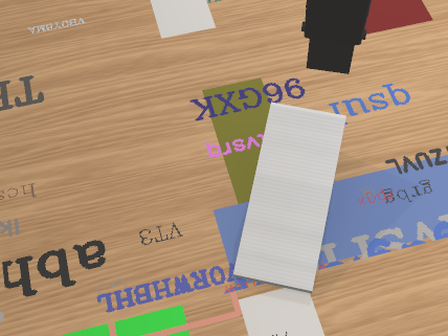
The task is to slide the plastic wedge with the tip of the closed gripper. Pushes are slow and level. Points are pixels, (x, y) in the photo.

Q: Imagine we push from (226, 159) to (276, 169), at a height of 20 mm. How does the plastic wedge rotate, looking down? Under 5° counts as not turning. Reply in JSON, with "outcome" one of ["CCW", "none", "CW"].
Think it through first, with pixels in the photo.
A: In the photo, it goes mostly right.
The center of mass is at (294, 180). Projected to the push's height, it's at (295, 172).
The push's line passes through the center of mass.
Pushing right, through the center of mass, slides it with almost no turn.
Answer: {"outcome": "none"}
